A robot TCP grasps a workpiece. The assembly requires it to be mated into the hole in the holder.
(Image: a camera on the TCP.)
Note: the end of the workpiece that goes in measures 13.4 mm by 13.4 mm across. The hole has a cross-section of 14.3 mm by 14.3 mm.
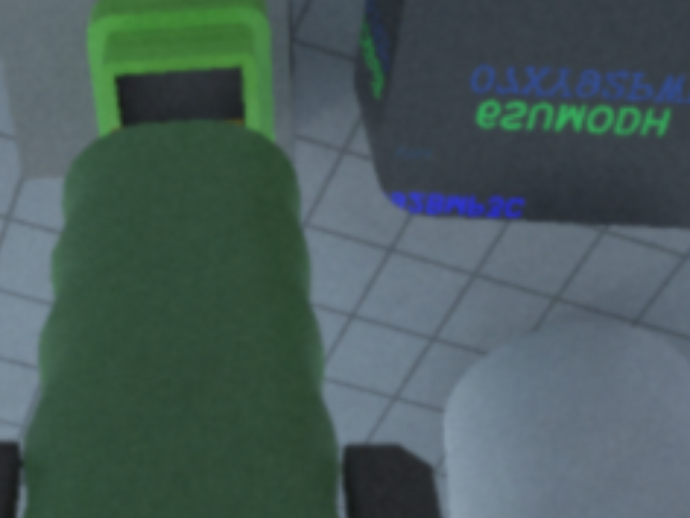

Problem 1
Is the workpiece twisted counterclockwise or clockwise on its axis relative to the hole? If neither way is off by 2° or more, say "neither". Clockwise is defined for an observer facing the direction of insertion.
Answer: neither

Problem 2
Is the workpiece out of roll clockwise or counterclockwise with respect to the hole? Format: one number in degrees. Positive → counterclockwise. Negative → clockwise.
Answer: 0
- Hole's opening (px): [182, 124]
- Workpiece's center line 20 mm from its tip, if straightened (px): [181, 300]
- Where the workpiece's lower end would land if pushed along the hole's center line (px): [181, 122]

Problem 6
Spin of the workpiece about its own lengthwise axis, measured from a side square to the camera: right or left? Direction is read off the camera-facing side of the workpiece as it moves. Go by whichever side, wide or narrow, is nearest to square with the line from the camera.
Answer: Left
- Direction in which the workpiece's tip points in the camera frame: [0.02, -0.53, 0.85]
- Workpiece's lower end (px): [181, 174]

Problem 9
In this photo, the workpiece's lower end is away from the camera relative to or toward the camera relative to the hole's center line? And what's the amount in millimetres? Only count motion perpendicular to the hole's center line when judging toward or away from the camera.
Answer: Toward, 0.3 mm
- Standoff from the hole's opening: 10.2 mm
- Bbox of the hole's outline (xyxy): [113, 65, 248, 180]
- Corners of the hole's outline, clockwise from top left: [113, 74], [242, 65], [248, 172], [126, 180]
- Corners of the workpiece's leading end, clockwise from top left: [115, 127], [238, 119], [244, 219], [127, 225]

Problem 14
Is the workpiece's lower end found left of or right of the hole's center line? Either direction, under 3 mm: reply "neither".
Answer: neither
